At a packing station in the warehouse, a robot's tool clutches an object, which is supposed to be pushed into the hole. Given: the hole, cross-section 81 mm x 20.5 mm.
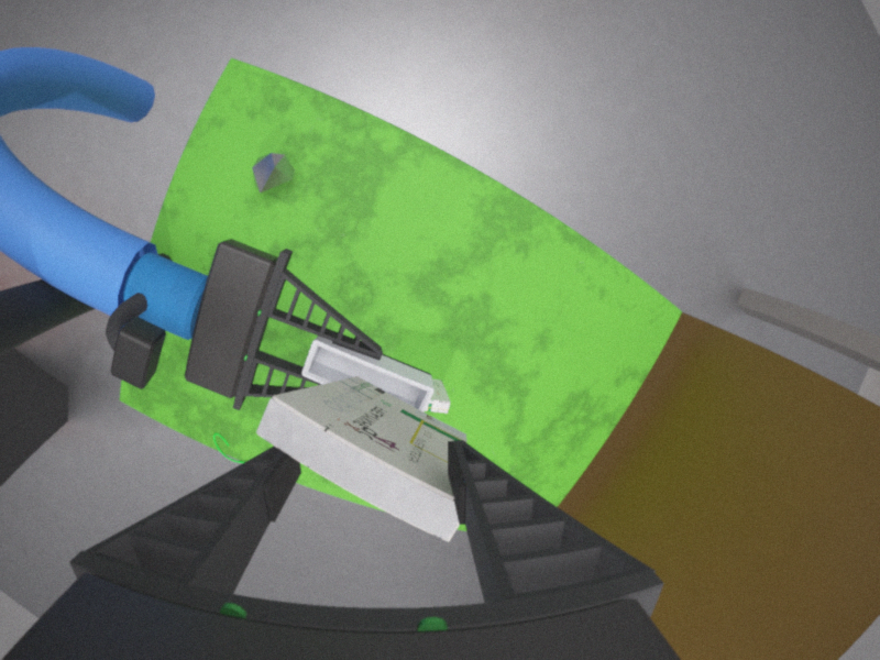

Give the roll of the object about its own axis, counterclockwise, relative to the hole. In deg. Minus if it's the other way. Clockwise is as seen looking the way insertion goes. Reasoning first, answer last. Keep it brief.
Across its tip, its midline runs from (352, 387) to (459, 444)
Matched to the hole, that would run from (351, 390) to (460, 441)
So it's rolled about 3° clockwise
Answer: -3
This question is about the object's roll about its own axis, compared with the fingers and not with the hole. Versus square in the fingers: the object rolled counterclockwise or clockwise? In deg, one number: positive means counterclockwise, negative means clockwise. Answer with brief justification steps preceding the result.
Across its tip, its midline runs from (352, 387) to (459, 444)
Square in the fingers, that would run from (346, 415) to (466, 416)
So it's rolled about 28° clockwise
Answer: -28
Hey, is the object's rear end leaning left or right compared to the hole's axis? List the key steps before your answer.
Tip at (405, 416)
50 mm back along its center line: (391, 433)
If it were straight, that would be at (405, 461)
The difference has a component of 17.5 px left
At about 2.01 px/mm, that's 17.5 / 2.01 = 8.7 mm
Its rear end leans asin(8.7 / 50) = 10° that way, so its tip points right
Answer: left
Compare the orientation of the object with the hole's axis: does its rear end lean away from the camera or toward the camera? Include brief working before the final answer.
Tip at (405, 416)
50 mm back along its center line: (391, 433)
If it were straight, that would be at (405, 461)
The difference has a component of 23.1 px toward the camera
At about 1.68 px/mm, that's 23.1 / 1.68 = 13.8 mm
Its rear end leans asin(13.8 / 50) = 16° that way, so its tip points away from the camera
Answer: toward
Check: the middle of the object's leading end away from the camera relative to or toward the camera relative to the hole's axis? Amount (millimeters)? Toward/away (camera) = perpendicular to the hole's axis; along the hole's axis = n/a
away, 7.4 mm
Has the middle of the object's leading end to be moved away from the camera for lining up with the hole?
no
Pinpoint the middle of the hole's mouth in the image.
(367, 382)
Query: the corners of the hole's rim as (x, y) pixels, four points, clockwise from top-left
(317, 346), (427, 392), (415, 416), (307, 372)
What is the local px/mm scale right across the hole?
1.5
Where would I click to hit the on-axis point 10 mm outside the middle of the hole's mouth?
(365, 388)
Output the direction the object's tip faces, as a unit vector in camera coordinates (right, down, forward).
[0.04, 0.05, 1.00]
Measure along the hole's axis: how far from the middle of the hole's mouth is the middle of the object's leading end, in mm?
27.5 mm
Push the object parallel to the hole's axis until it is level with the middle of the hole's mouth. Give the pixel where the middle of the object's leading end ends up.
(405, 398)
